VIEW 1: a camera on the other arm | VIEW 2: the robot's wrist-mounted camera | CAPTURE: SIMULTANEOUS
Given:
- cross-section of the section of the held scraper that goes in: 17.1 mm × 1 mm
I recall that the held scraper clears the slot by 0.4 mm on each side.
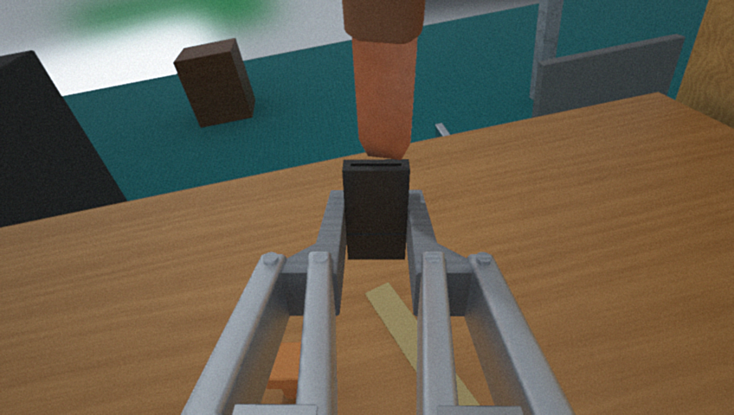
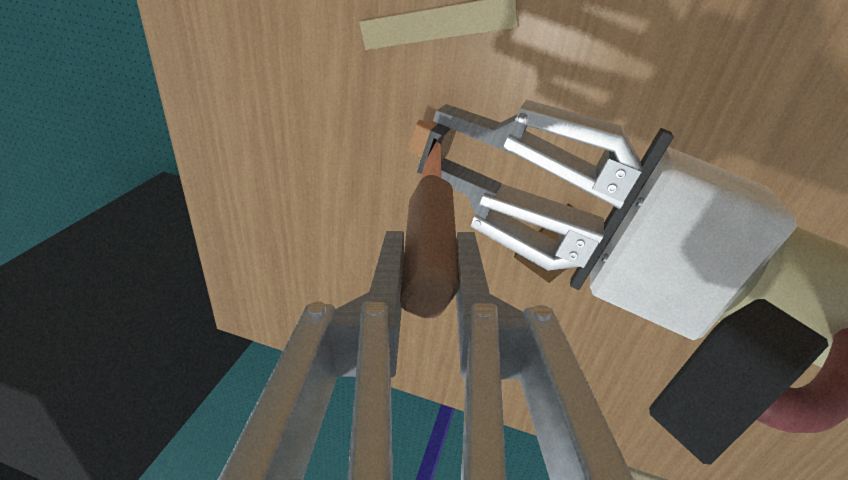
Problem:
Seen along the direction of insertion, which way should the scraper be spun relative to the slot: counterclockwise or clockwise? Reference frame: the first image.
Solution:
It should be spun counterclockwise.
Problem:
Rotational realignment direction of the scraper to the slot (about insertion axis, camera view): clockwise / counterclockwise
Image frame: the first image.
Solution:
counterclockwise
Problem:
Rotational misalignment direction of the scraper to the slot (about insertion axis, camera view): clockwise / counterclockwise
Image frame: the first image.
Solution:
clockwise
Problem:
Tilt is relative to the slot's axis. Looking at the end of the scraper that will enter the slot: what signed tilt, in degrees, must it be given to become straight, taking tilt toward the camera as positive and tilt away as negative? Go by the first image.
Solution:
15.3°
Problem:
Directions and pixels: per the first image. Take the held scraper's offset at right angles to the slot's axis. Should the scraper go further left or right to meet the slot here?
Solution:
left
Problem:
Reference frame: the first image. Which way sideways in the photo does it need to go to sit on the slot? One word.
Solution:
left
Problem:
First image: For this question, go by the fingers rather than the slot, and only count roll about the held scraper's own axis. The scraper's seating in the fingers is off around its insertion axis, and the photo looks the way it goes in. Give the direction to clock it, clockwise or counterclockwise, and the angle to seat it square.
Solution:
counterclockwise, 27.1°
